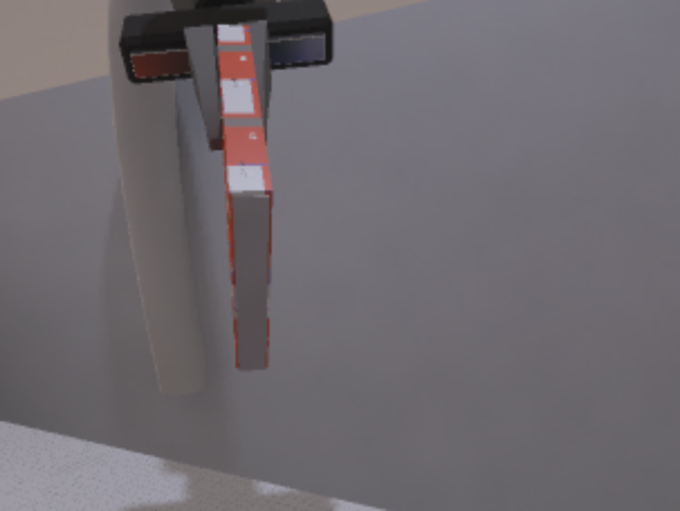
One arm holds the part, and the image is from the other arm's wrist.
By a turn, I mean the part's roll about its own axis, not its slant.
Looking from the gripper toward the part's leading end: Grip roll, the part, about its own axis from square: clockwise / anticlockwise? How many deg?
Anticlockwise, 6 degrees
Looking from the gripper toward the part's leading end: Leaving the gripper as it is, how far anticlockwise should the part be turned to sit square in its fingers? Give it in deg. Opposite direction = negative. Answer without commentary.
-6
